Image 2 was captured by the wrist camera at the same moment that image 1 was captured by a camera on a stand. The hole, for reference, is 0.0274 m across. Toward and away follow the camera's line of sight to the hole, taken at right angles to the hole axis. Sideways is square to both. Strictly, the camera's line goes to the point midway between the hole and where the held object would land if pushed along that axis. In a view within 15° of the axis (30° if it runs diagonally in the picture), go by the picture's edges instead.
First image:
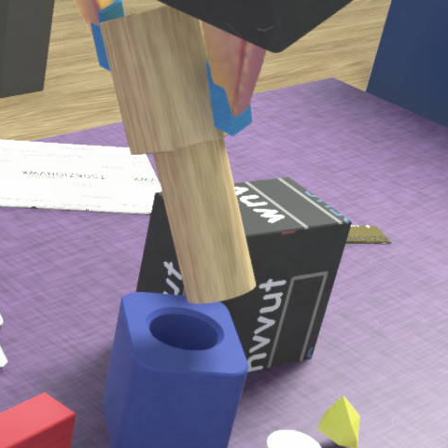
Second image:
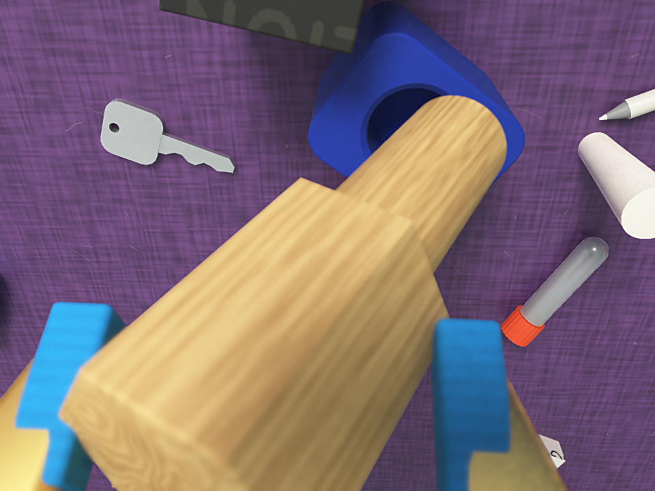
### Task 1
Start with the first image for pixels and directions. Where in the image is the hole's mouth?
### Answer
[184, 328]
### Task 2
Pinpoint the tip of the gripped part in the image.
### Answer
[221, 292]
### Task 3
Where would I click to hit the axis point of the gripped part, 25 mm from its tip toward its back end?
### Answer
[206, 228]
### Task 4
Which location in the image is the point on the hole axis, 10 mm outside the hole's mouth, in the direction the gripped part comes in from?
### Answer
[189, 306]
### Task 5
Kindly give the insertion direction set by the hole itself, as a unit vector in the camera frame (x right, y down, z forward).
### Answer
[-0.13, 0.84, 0.53]
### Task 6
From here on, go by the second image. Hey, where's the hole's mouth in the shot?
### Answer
[413, 135]
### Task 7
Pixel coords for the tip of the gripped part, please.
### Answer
[455, 144]
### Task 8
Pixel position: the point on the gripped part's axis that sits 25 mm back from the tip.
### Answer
[417, 191]
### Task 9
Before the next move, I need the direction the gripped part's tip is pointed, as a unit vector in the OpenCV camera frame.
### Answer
[0.51, -0.55, 0.67]
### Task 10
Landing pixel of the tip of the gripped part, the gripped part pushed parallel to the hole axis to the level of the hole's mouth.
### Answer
[445, 118]
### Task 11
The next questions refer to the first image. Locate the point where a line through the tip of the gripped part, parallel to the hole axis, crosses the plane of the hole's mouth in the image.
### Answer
[210, 335]
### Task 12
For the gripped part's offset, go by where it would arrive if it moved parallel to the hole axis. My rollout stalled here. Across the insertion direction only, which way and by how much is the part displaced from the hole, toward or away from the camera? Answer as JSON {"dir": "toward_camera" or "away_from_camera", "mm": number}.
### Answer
{"dir": "toward_camera", "mm": 1.1}
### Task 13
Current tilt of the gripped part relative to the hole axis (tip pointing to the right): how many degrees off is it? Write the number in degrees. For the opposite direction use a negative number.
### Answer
24.9
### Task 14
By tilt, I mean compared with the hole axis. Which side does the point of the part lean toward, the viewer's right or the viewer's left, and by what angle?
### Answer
The viewer's right, 24.9°
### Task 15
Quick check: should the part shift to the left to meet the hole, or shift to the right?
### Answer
It should shift to the left.
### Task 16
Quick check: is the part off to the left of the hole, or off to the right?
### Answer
It's off to the right.
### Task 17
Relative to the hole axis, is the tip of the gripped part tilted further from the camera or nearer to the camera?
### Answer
nearer
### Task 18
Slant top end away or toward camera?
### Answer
toward
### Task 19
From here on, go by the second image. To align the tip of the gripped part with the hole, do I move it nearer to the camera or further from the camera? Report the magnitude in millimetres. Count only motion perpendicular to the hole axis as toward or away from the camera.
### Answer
2.1 mm further
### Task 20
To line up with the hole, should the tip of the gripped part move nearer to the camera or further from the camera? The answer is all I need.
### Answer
further
